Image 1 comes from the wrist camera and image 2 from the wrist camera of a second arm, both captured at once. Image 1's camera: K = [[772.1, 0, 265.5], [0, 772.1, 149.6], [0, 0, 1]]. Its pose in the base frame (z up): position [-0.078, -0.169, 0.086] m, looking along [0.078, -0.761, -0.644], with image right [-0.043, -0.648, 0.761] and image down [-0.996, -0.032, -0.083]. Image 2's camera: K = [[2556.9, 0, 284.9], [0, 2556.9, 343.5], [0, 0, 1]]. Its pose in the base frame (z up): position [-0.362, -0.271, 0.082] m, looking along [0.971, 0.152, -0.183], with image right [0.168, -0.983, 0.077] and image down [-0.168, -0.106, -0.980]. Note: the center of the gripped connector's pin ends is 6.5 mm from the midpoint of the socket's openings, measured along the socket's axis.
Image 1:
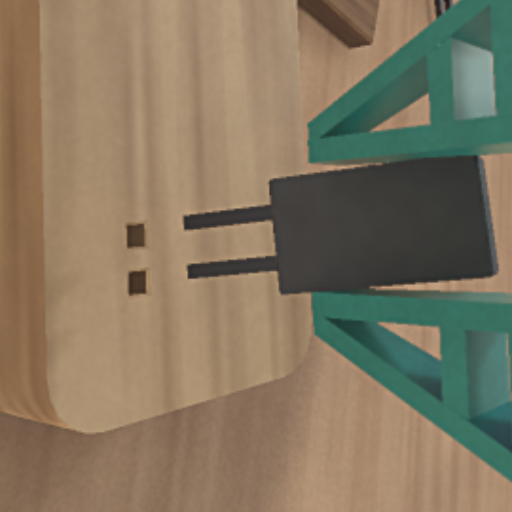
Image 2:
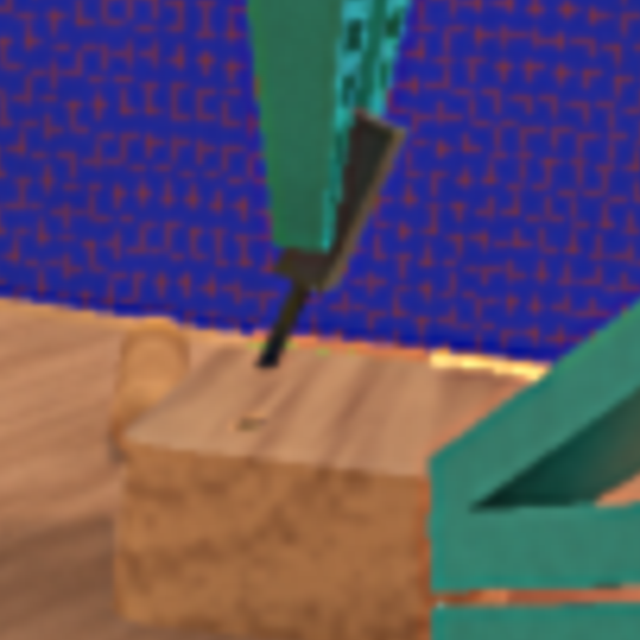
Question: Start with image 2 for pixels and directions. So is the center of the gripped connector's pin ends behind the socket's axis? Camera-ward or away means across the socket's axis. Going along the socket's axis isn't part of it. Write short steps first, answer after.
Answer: Image 2: leading end at (266, 365), socket at (247, 422)
Image 1: leading end at (188, 247), socket at (138, 259)
Let g be the gap along the axis, d the offset away from image 2's camera, and s the offset to the right in image 2
s ≈ 1.6 mm
In image 2 it looks 6.5 mm out along the axis: 0.98 g + 0.21 d = 6.5
In image 1 it looks -1.3 mm across the axis (down is positive): -0.97 d - 0.25 s = -1.3
Solving: g = 6.4 mm, d = 0.9 mm
=> yes
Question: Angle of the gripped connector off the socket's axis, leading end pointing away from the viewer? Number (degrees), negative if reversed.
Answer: -1
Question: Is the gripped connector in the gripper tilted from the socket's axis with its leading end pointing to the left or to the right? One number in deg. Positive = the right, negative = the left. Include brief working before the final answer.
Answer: Leading end at (266, 365)
30 mm back along its center line: (375, 124)
If it were straight, that would be at (286, 102)
The difference has a component of 91.0 px to the right
At about 8.97 px/mm, that's 91.0 / 8.97 = 10.1 mm
Its back end leans asin(10.1 / 30) = 20° that way, so its leading end points to the left
=> -20
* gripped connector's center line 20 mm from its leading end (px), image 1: (374, 226)
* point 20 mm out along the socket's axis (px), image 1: (280, 261)
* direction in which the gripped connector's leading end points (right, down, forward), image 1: [-0.93, 0.14, 0.35]
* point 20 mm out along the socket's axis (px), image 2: (261, 248)
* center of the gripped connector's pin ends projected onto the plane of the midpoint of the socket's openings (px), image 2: (261, 421)
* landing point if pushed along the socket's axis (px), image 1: (147, 247)
